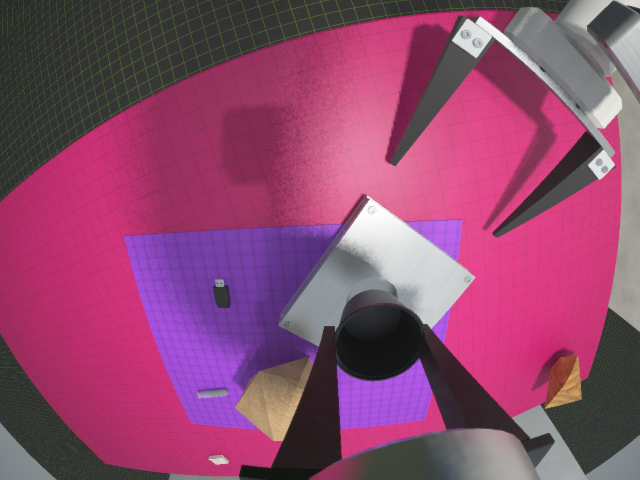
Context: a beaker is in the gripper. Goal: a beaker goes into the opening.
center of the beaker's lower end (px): (372, 316)
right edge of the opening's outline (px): (397, 292)
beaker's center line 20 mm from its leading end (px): (376, 333)
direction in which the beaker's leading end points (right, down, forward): [0.01, -0.29, 0.96]
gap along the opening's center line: 4.55 cm
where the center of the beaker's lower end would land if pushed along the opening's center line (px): (363, 284)

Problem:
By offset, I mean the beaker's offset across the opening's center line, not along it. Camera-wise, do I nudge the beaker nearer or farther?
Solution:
farther

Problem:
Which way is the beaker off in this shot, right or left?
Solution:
It's off to the left.

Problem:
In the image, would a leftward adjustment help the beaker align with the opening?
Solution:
No

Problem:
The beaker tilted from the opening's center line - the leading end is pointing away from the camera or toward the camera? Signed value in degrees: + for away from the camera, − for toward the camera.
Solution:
2

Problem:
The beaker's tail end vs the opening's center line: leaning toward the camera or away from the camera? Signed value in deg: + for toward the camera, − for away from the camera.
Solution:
2
